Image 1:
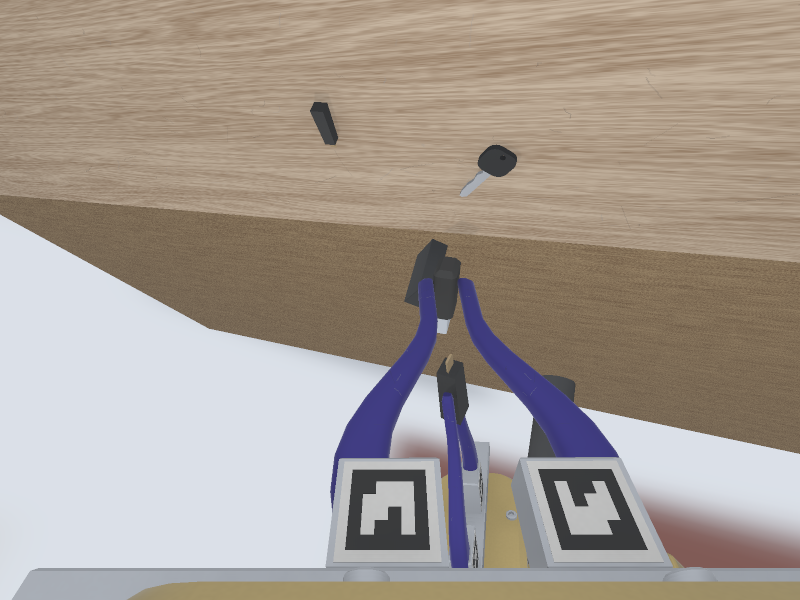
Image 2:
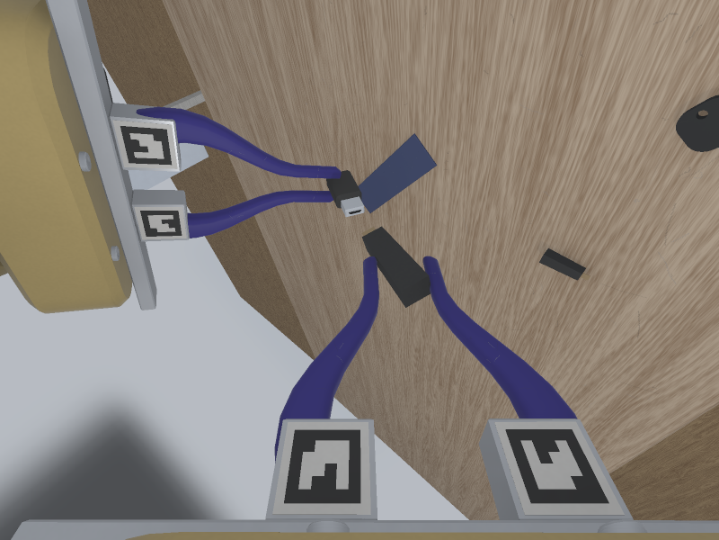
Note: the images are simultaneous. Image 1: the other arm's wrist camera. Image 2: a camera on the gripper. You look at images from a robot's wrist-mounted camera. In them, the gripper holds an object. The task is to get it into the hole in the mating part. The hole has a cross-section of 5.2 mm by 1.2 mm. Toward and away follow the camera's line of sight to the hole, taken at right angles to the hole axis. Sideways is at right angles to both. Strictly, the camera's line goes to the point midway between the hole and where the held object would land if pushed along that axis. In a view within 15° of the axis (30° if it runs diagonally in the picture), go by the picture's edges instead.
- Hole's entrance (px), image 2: (355, 212)
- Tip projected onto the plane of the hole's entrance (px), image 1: (451, 327)
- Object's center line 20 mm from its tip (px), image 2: (394, 264)
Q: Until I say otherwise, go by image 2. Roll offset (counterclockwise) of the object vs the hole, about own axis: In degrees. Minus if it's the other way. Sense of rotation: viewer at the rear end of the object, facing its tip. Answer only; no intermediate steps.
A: 13
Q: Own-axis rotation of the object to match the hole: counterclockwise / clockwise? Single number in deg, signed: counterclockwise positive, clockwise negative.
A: -13
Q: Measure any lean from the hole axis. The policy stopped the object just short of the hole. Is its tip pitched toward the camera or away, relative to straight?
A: Its tip is pitched away from the camera.
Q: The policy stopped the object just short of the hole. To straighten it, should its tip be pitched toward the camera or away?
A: Its tip should be pitched toward the camera.
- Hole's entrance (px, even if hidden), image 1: (442, 326)
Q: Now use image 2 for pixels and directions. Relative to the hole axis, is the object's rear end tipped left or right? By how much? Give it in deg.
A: 8 degrees right
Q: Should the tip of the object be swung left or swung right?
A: It should be swung right.
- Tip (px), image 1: (448, 358)
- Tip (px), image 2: (367, 230)
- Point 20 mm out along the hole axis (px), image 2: (373, 247)
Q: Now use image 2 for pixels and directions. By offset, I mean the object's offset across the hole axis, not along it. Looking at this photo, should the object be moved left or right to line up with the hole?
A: It should be moved left.
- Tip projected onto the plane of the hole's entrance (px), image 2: (355, 206)
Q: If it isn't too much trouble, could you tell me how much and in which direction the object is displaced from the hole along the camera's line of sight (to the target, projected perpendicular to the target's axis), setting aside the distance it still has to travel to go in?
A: 2.7 mm toward the camera
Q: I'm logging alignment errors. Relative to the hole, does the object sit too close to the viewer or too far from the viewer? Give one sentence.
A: It sits too close to the viewer.
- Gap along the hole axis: 14.1 mm
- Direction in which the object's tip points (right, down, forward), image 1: [-0.17, -0.73, -0.66]
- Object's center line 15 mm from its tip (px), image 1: (451, 384)
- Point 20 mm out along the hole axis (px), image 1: (439, 368)
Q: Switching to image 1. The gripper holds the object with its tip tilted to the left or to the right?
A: The tip is tilted to the left.
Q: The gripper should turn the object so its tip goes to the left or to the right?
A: So the tip goes to the right.
